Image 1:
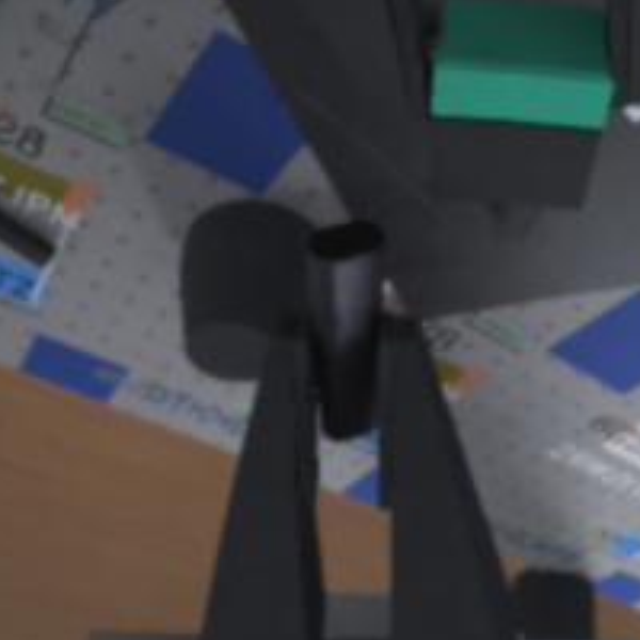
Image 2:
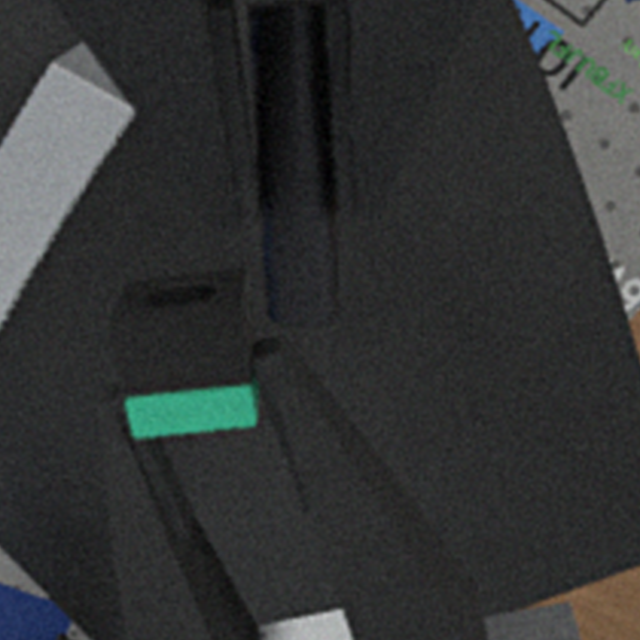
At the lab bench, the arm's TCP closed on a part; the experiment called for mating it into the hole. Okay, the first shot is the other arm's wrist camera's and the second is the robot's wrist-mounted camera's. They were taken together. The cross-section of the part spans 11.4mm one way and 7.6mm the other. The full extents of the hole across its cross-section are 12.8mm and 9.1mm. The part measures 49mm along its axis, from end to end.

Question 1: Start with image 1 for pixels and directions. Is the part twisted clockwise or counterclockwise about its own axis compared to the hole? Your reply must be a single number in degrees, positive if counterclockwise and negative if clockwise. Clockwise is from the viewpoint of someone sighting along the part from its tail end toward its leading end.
-22
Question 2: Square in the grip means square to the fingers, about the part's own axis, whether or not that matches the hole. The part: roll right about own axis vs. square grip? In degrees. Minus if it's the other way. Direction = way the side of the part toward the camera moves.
22
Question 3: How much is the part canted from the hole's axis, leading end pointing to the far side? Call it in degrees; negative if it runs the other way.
-2
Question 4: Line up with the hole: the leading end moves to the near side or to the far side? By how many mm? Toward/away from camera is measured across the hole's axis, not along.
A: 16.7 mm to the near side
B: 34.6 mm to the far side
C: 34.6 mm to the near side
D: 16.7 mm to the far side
D
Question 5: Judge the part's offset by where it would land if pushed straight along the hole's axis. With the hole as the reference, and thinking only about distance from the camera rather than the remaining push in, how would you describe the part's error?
Closer to the camera than the target
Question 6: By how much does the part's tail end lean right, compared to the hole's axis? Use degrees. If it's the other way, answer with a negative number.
-1
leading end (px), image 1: (346, 239)
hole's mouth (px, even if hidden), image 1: (504, 163)
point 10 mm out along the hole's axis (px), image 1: (497, 210)
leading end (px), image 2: (303, 317)
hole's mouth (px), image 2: (180, 294)
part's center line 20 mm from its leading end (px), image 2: (296, 195)
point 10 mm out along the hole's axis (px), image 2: (171, 241)
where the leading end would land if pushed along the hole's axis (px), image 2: (303, 324)
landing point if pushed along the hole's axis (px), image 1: (346, 233)
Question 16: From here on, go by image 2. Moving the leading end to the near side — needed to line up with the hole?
no
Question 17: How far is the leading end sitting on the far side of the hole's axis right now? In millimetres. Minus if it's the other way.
-19.6
